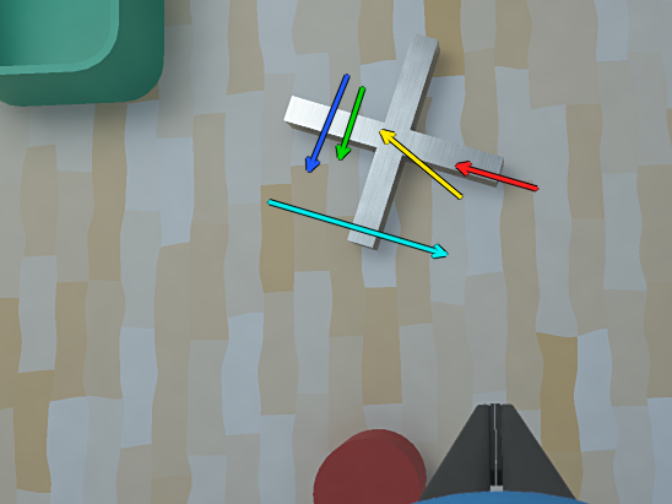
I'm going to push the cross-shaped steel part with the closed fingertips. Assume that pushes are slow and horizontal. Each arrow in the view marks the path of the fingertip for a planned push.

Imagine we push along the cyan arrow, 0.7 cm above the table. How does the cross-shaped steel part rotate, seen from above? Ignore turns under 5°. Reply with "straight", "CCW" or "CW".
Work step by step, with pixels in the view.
The push goes from (269, 202) to (444, 253).
In the view, it goes mostly right.
The center of mass is at (395, 142).
The push's line passes below the center of mass.
Pushing right, below the center of mass, turns it counterclockwise.
Answer: CCW
